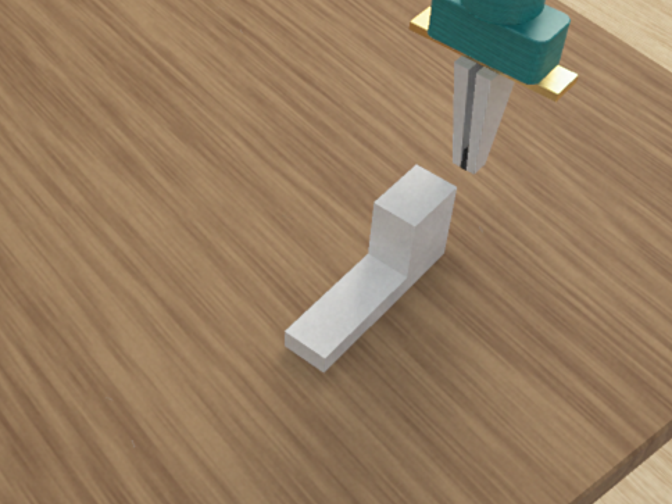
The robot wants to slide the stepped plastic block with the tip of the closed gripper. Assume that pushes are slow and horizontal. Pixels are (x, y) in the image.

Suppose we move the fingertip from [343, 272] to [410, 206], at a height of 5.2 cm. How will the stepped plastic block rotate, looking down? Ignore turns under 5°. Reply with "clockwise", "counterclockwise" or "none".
none
